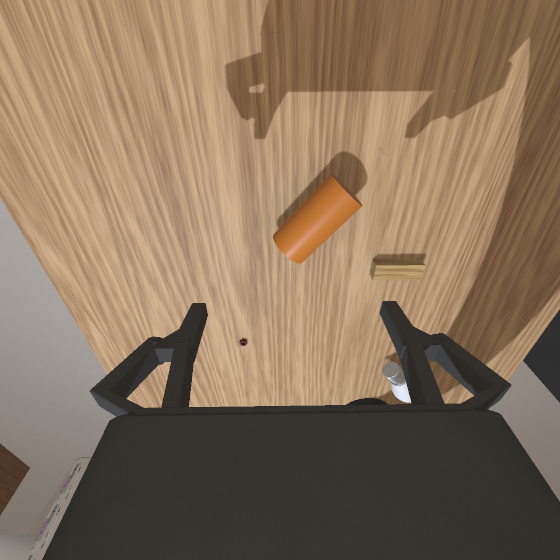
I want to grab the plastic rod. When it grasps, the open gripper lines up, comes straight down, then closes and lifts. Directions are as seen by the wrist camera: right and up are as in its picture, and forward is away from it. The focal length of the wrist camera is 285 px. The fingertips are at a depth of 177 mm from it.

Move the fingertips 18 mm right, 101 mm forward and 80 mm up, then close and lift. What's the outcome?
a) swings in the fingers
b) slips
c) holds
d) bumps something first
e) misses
c
